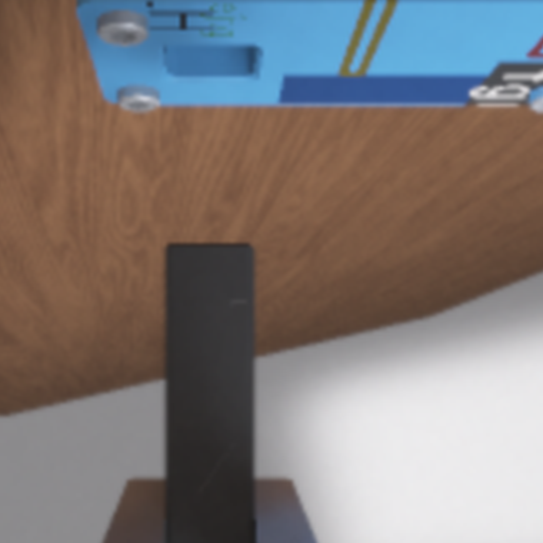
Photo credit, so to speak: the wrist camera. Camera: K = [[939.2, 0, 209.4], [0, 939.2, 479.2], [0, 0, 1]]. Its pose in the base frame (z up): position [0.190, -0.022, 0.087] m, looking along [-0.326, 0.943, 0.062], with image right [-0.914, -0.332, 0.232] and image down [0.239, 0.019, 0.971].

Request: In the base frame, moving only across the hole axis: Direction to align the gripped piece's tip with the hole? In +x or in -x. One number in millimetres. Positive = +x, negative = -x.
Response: -0.1

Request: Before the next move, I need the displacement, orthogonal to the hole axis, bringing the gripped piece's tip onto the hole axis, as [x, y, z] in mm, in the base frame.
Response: [-0.1, 0.0, 0.0]

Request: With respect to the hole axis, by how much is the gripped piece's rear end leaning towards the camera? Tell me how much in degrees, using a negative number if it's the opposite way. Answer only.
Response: 0

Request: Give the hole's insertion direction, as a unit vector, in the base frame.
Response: [-0.22, -0.08, -0.97]

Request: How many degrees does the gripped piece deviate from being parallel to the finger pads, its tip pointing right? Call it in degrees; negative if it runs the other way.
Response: 0

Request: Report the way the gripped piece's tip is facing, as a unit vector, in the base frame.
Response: [-0.22, -0.08, -0.97]

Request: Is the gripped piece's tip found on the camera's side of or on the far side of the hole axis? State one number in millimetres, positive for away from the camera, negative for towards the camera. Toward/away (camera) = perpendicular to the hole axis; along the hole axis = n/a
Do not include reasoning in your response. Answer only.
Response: 0.0
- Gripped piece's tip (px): [209, 250]
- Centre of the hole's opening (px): [210, 64]
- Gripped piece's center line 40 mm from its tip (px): [209, 526]
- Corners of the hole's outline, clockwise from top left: [162, 46], [258, 46], [254, 81], [166, 81]
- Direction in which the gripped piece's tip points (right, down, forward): [0.00, -1.00, -0.06]
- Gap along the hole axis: 26.0 mm
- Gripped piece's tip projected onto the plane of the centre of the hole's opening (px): [209, 64]
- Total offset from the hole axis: 0.1 mm
